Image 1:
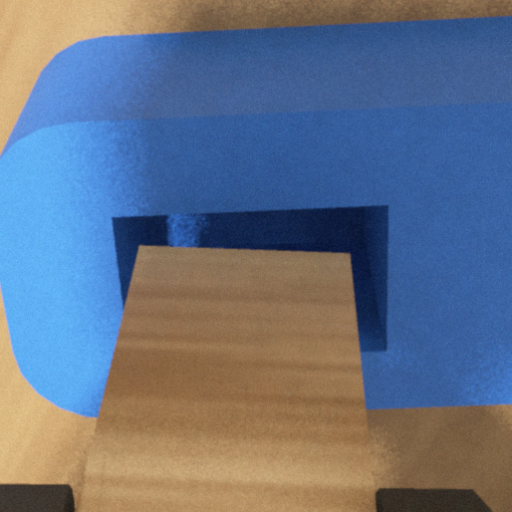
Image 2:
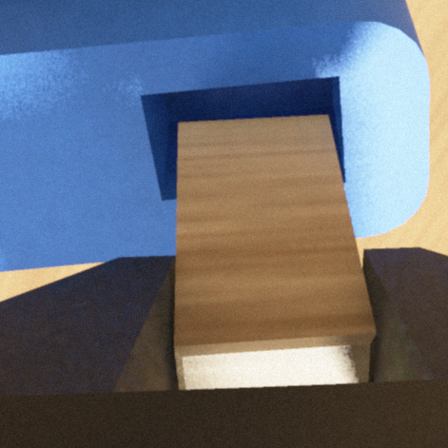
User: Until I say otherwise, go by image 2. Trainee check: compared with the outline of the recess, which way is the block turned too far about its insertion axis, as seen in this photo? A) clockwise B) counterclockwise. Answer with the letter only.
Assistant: A
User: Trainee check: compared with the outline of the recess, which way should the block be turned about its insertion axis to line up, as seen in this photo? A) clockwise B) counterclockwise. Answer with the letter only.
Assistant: B
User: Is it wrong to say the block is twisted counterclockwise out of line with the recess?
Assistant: Yes
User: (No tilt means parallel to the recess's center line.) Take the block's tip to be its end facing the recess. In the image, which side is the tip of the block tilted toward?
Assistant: Left
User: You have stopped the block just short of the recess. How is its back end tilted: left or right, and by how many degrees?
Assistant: Right, 2.0°
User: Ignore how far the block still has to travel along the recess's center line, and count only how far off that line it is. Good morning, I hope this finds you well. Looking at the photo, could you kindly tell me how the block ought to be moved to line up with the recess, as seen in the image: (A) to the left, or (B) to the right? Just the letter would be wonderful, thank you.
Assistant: A
